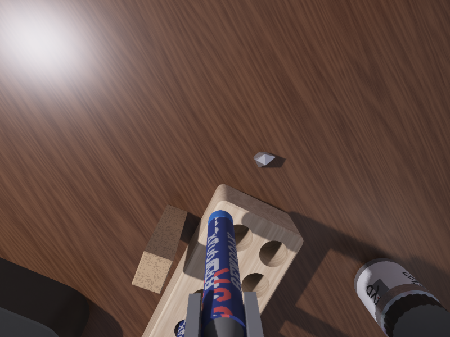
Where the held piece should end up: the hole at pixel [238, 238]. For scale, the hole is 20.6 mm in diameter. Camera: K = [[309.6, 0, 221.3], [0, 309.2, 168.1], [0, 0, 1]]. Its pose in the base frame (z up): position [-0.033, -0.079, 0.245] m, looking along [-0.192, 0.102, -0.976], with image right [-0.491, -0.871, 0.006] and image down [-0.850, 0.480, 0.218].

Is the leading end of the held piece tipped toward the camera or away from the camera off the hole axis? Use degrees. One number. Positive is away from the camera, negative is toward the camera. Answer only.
-1

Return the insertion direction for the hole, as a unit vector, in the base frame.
[0.00, 0.00, -1.00]

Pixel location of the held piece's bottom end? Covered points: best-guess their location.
(220, 221)

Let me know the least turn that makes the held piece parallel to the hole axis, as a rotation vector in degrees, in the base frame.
[0, 1, 0]

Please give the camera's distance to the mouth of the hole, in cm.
22.2 cm

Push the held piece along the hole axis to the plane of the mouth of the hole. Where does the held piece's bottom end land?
(220, 207)

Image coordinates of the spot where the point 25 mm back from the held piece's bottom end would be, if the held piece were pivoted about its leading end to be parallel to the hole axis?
(220, 239)

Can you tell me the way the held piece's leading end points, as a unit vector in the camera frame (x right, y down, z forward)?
[-0.01, -0.23, 0.97]

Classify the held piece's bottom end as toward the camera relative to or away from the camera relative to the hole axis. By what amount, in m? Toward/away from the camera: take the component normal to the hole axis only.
toward, 0.0236 m

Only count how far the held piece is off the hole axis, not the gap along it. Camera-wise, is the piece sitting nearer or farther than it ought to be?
nearer

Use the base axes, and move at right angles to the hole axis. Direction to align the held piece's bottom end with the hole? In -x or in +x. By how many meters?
-x, 0.0259 m

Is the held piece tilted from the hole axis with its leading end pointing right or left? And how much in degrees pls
0°
